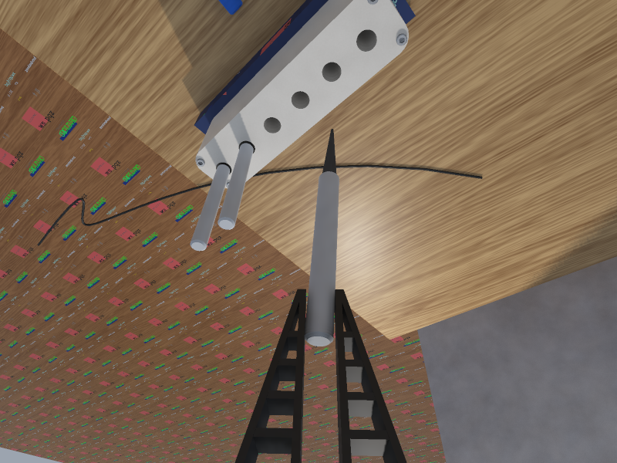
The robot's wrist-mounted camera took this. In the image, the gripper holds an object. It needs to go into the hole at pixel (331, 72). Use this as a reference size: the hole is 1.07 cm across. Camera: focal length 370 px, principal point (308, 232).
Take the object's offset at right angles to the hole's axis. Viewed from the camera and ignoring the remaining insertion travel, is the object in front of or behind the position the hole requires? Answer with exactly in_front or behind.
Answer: behind
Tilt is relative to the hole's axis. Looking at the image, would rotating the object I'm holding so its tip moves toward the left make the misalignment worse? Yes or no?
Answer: No
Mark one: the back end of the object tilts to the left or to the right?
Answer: left
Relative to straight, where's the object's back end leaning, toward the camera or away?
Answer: It's leaning away from the camera.
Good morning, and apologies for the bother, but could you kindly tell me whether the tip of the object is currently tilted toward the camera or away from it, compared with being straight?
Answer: Toward
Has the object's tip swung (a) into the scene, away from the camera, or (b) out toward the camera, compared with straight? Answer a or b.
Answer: b
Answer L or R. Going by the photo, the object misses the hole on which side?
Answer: L
